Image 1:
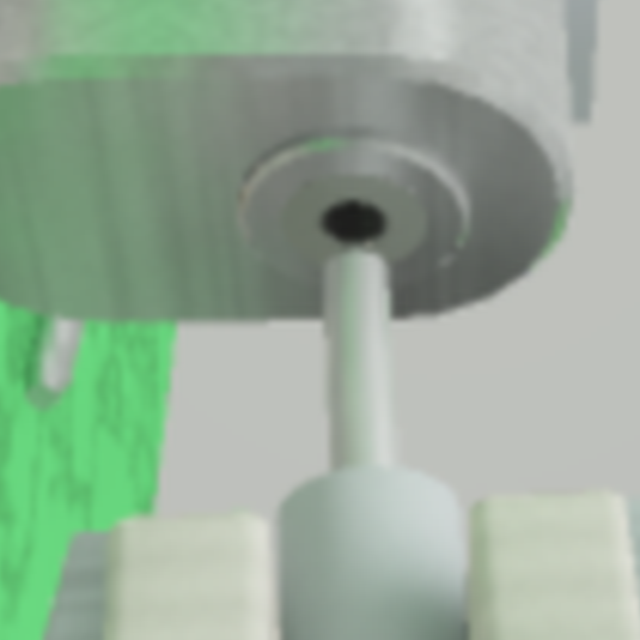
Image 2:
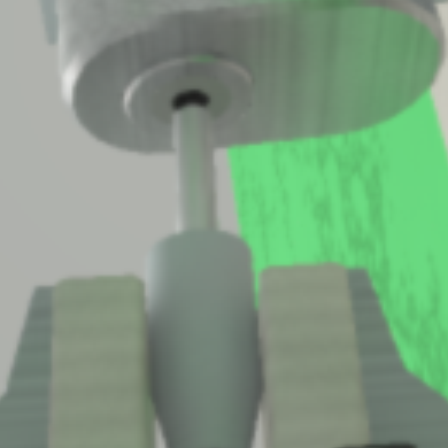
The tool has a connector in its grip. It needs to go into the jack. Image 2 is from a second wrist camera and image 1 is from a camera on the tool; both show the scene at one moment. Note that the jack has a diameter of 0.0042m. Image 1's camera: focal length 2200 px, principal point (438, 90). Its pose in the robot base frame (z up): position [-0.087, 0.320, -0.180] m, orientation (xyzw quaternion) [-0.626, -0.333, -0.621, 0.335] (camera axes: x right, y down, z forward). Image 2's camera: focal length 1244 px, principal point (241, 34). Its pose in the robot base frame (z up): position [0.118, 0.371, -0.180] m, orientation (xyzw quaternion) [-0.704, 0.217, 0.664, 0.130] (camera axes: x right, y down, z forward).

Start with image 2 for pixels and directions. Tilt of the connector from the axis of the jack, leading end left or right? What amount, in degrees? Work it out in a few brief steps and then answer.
Leading end at (192, 113)
30 mm back along its center line: (205, 372)
If it were straight, that would be at (228, 376)
The difference has a component of 21.6 px left
At about 11.02 px/mm, that's 21.6 / 11.02 = 2.0 mm
Its back end leans asin(2.0 / 30) = 4° that way, so its leading end points right
Answer: 4° right
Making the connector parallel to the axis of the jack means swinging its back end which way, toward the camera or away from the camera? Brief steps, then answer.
If it were straight, the connector would be seen about 54° from end-on
It's seen about 51° from end-on
Its back end leans 54 - 51 = 3° toward the camera, so its leading end points away from the camera
Answer: Away
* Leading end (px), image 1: (354, 264)
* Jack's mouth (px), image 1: (353, 222)
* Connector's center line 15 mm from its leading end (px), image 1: (365, 470)
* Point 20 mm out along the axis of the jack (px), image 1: (343, 490)
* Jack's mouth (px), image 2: (190, 101)
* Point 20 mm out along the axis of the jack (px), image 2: (212, 263)
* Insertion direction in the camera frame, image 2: [-0.14, -0.76, 0.63]
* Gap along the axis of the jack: 2.5 mm
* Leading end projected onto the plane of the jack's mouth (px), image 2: (189, 95)
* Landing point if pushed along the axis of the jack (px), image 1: (355, 234)
